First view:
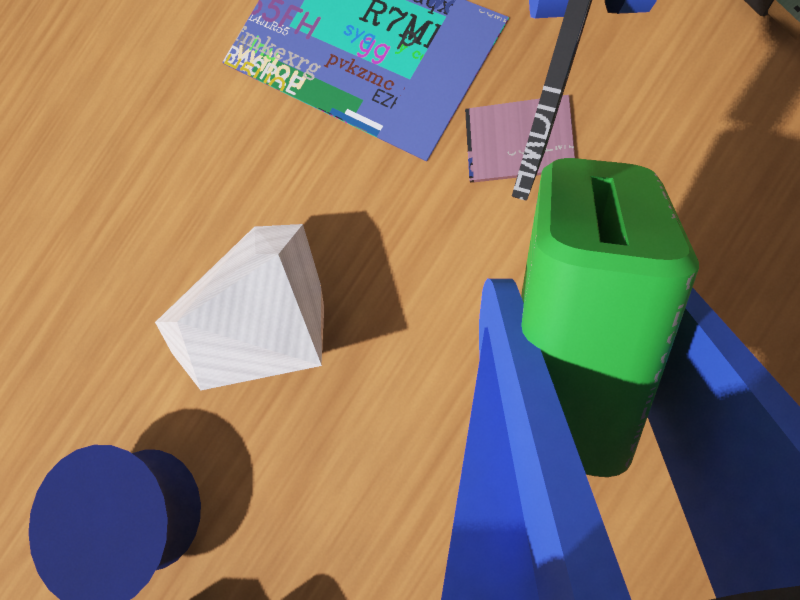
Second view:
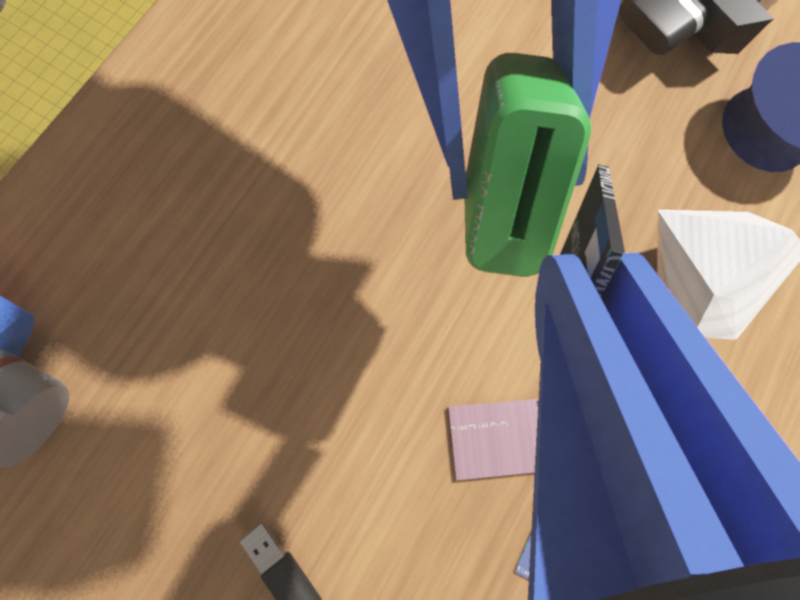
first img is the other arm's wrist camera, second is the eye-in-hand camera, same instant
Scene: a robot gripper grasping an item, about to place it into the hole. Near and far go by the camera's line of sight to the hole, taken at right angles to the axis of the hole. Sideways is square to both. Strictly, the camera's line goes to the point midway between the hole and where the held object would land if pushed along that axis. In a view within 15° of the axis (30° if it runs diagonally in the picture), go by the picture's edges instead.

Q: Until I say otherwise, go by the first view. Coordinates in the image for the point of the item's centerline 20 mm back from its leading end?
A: (574, 25)
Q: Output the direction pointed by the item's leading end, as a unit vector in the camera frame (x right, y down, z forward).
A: [-0.16, 0.82, 0.54]
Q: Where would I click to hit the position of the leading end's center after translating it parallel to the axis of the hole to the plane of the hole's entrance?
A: (527, 186)
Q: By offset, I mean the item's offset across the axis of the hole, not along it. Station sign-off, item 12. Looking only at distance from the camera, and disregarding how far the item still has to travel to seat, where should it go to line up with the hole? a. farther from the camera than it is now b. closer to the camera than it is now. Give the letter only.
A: b
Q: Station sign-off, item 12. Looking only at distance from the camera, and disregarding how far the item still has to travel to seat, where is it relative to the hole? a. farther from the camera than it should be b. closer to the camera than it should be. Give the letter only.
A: a
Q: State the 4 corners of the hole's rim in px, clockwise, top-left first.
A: (591, 176), (611, 178), (627, 245), (600, 241)
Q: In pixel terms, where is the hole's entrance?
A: (607, 206)
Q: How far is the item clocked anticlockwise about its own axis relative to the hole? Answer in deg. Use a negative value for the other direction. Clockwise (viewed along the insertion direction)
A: -4
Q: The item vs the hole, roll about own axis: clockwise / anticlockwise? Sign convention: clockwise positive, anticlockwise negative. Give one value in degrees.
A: 4
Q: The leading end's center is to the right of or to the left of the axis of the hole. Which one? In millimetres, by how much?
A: left, 11.5 mm
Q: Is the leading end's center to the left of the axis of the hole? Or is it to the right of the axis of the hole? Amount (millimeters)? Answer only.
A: left, 11.5 mm
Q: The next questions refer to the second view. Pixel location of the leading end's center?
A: (580, 218)
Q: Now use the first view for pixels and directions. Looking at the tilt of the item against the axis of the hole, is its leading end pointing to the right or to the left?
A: left
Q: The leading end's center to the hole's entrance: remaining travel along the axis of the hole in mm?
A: 2.3 mm
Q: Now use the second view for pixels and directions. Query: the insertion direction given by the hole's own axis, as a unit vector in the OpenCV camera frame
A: [0.08, -0.61, 0.79]
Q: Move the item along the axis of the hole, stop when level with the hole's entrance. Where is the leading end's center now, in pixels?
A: (578, 212)
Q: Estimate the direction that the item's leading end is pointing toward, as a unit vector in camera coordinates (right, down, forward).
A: [0.21, -0.58, 0.78]
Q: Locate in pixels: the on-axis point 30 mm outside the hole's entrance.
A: (549, 270)
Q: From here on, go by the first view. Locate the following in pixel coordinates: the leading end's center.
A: (529, 172)
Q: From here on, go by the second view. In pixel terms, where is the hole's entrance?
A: (530, 187)
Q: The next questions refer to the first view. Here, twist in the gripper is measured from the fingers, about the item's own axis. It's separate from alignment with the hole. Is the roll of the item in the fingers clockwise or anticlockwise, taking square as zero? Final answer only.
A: clockwise
